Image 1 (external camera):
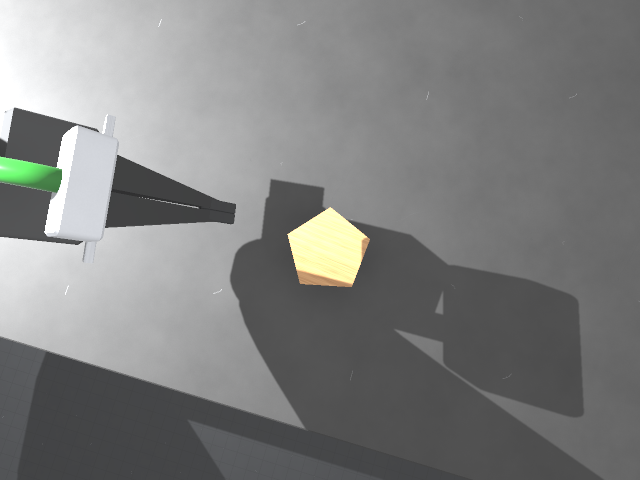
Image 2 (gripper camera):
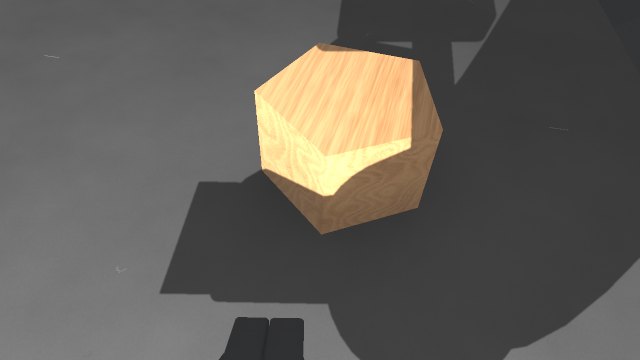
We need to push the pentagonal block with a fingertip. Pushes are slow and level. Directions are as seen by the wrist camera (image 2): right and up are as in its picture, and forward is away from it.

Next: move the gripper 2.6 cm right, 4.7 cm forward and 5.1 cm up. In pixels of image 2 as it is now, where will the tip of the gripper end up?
(353, 153)

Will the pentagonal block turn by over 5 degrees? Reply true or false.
false
